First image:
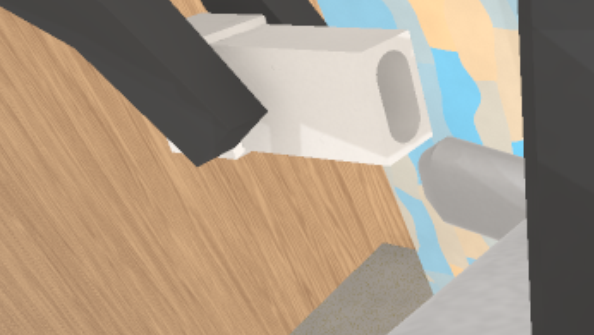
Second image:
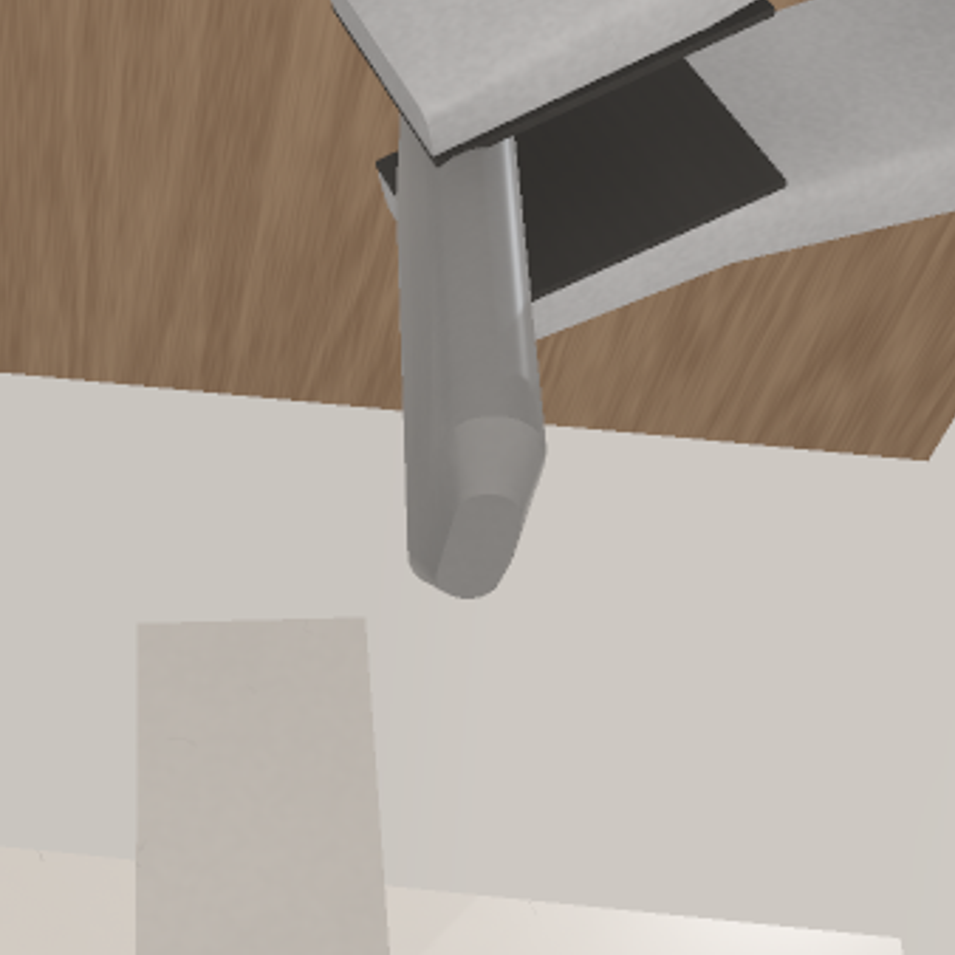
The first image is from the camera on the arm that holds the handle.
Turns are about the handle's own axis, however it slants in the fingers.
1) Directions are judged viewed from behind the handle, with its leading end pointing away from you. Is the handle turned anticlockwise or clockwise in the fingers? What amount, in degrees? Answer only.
22 degrees anticlockwise

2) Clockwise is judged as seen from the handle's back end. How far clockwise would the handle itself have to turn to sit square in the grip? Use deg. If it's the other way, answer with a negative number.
22

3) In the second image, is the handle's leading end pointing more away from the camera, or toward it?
toward
